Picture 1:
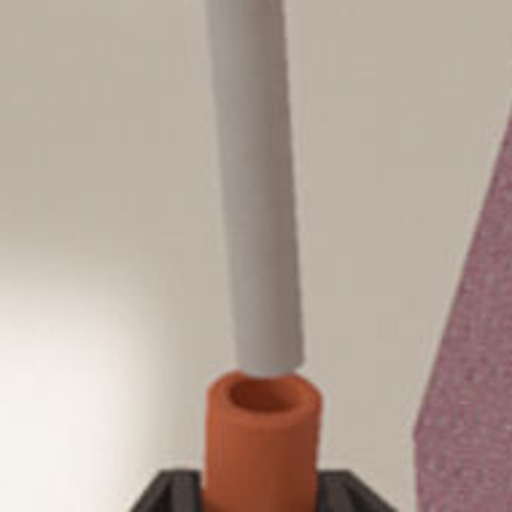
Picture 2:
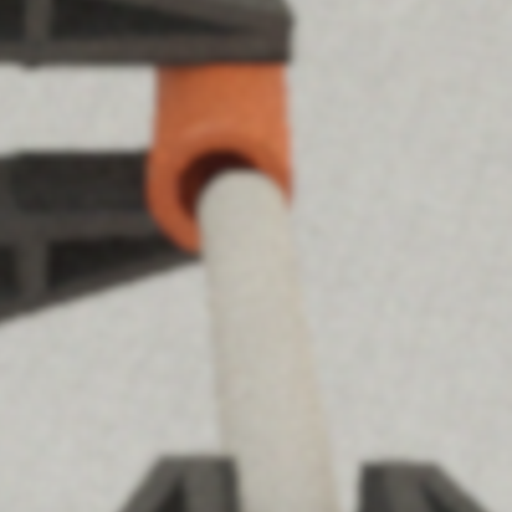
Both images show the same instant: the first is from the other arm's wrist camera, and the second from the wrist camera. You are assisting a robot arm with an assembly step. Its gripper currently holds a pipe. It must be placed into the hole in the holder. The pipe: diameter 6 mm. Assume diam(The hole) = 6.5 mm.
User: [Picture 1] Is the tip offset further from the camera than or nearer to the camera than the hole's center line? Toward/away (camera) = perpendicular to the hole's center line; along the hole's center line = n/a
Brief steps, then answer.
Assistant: Picture 1: tip at (270,360), hole at (265,393)
Picture 2: tip at (243,214), hole at (221,192)
Let g be the gap along the axis, d the offset away from picture 1's camera, and s the offset to the right in picture 1
s ≈ 0.3 mm
In picture 1 it looks 2.8 mm out along the axis: 0.86 g + 0.5 d = 2.8
In picture 2 it looks 1.5 mm across the axis (right is positive): 0.99 d - 0.15 s = 1.5
Solving: g = 2.3 mm, d = 1.6 mm
Answer: further

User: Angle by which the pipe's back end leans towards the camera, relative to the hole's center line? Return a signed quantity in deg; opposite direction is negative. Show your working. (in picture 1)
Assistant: If it were straight, the pipe would be seen about 61° from end-on
It's seen about 62° from end-on
Its back end leans 62 - 61 = 1° further from the camera, so its tip points nearer to the camera
Answer: -1

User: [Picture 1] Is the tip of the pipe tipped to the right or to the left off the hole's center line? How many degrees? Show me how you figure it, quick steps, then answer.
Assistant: Tip at (270,360)
20 mm back along its center line: (254,138)
If it were straight, that would be at (284,140)
The difference has a component of 30.1 px to the left
At about 12.57 px/mm, that's 30.1 / 12.57 = 2.4 mm
Its back end leans asin(2.4 / 20) = 7° that way, so its tip points to the right
Answer: 7 deg right

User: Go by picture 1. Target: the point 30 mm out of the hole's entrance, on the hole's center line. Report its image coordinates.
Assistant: (285,50)

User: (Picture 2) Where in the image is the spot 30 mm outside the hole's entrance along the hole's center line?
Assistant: (222,405)

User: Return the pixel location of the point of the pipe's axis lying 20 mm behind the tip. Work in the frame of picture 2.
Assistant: (257,318)

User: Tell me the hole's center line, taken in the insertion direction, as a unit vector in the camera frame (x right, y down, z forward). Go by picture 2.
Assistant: [-0.03, -0.50, 0.87]

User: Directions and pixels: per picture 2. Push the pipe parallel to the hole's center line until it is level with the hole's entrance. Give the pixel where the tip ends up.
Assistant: (242,199)

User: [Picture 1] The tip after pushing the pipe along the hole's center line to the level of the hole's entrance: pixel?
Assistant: (269,384)

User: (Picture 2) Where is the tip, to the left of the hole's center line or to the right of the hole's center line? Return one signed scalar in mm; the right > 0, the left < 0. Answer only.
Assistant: 1.5

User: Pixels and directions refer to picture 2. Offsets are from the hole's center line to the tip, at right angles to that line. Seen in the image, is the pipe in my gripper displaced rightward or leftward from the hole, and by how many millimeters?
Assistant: Rightward, 1.5 mm

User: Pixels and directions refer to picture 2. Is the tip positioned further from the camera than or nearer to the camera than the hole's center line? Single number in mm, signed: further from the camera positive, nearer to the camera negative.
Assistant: 0.6

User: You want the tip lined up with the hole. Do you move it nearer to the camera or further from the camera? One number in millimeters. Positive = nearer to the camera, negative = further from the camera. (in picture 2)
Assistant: 0.6
